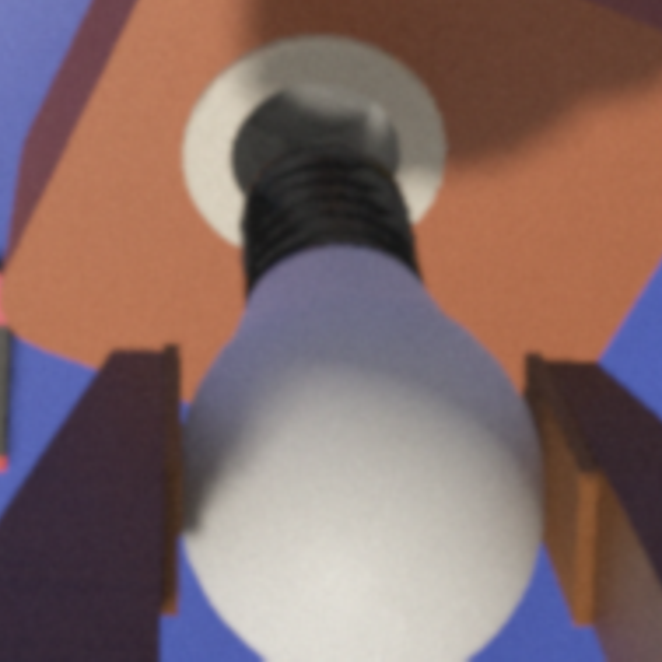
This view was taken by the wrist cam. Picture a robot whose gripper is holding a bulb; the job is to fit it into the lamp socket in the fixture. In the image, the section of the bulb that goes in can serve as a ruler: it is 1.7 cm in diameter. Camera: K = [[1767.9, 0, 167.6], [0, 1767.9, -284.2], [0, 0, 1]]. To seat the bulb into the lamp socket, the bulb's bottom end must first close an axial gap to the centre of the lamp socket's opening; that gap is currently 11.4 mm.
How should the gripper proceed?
Shift the bulb 1.2 mm further from the camera. Then slide it straight in.
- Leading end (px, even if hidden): (323, 213)
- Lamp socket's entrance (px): (314, 158)
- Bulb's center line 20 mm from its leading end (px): (341, 350)
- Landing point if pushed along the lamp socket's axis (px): (315, 148)
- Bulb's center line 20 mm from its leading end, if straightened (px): (341, 350)
